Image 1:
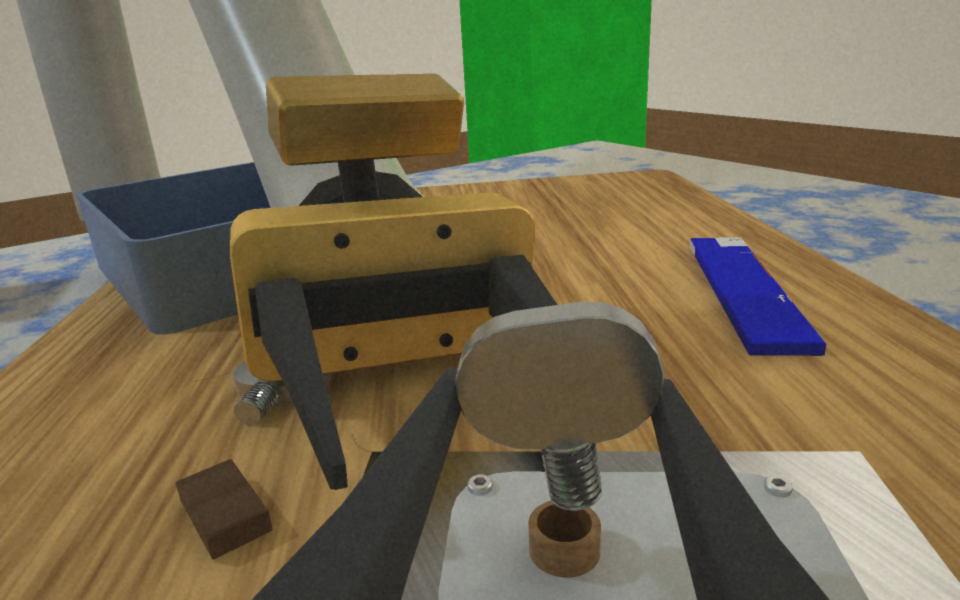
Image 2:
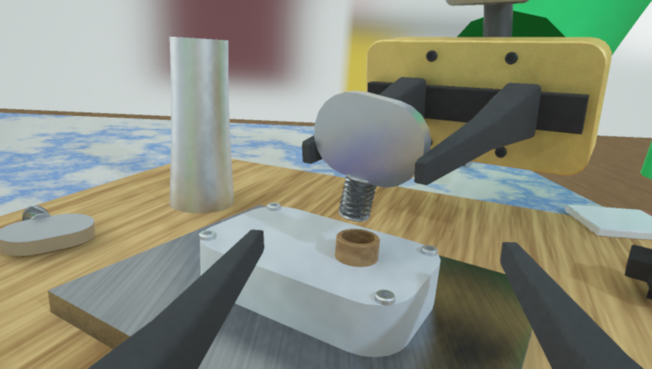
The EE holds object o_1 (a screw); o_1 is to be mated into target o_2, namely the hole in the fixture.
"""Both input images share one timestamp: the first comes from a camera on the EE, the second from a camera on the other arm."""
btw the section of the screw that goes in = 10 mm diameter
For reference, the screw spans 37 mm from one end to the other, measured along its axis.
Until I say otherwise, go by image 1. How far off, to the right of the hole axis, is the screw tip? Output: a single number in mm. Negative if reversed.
2.2
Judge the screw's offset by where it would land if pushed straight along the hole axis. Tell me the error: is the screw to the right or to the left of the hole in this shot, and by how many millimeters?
To the right, 2.2 millimeters
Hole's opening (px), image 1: (564, 521)
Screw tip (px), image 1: (575, 493)
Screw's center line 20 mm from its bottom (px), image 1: (561, 401)
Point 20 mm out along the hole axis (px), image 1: (563, 433)
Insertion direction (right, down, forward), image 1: [0.06, 0.92, 0.39]
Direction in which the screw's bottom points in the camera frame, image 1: [0.18, 0.91, 0.37]
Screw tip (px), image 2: (353, 215)
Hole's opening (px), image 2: (358, 236)
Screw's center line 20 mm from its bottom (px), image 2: (366, 153)
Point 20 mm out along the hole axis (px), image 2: (363, 174)
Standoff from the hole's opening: 6.7 mm
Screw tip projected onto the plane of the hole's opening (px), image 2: (352, 235)
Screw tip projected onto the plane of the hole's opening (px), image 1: (575, 521)
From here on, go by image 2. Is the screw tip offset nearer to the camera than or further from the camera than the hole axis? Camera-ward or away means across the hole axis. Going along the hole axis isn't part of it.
Further
